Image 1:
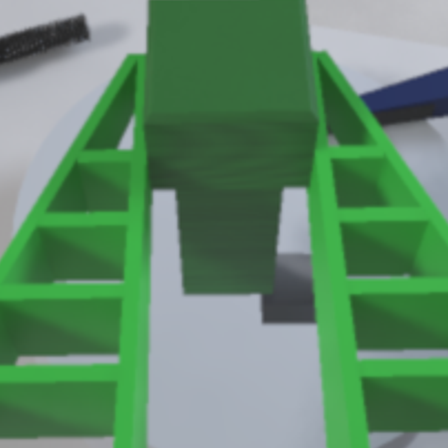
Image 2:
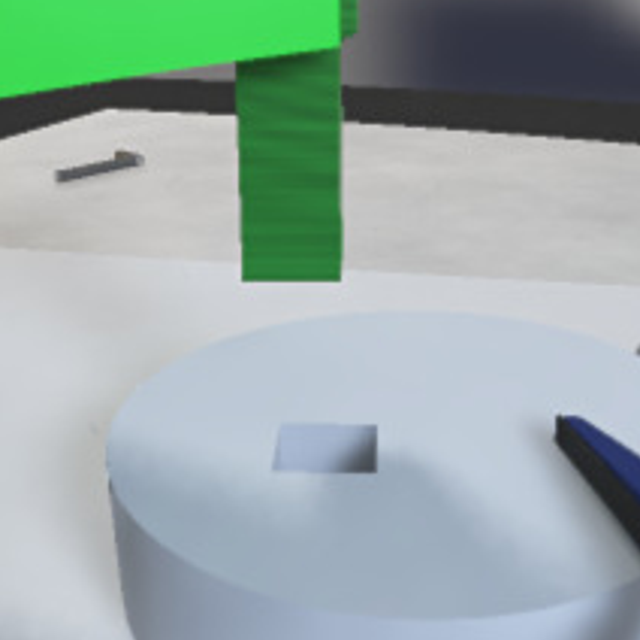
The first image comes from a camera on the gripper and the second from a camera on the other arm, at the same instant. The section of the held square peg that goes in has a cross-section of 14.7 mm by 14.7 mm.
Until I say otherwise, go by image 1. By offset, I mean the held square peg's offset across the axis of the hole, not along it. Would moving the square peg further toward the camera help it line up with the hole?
No

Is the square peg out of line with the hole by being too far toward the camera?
Yes

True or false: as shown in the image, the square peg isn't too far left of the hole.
False

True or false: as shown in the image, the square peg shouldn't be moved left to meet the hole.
True

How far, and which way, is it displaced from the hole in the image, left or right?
14 mm left

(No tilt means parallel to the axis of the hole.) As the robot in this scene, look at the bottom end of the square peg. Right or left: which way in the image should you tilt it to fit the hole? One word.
left
